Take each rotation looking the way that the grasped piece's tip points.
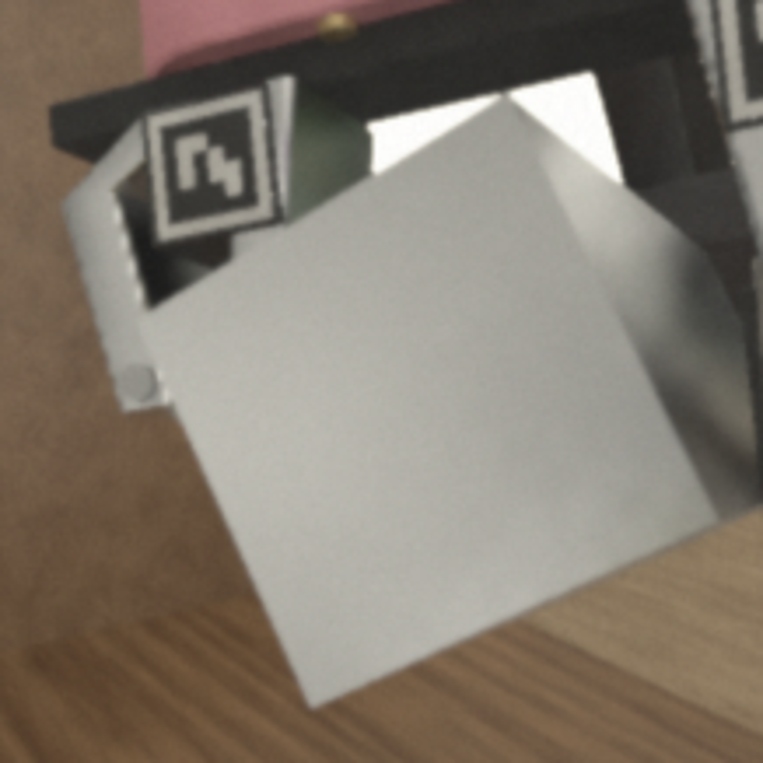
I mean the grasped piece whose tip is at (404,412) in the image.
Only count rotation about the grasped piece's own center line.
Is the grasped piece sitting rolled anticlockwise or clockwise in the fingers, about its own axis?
clockwise
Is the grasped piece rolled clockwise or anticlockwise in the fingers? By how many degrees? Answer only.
clockwise, 19.2°
